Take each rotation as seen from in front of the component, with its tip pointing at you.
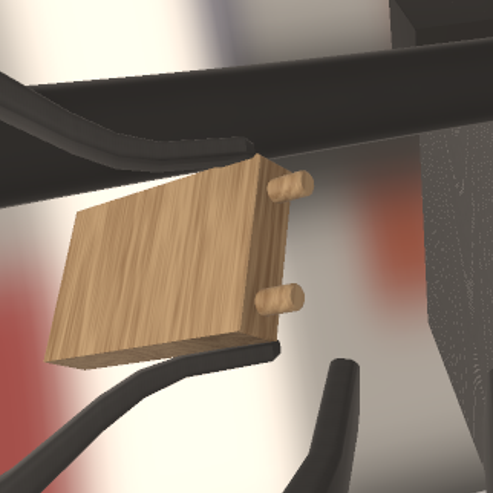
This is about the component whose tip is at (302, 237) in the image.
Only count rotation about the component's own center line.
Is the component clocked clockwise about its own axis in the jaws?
Yes
